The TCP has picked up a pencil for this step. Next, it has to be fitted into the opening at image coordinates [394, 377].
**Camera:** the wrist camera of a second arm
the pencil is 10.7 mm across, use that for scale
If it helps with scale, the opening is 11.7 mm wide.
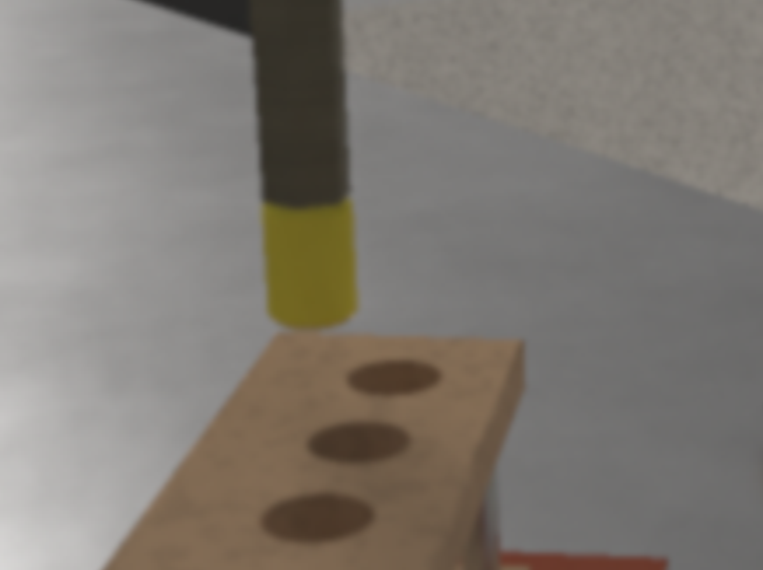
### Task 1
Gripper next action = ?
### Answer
Shift the pencil 9 mm right and 3 mm to the far side. Then guide it straight in.
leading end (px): (313, 318)
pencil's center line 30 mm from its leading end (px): (300, 68)
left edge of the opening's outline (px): (345, 380)
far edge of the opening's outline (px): (392, 360)
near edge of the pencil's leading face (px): (313, 330)
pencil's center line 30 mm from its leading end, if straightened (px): (299, 69)
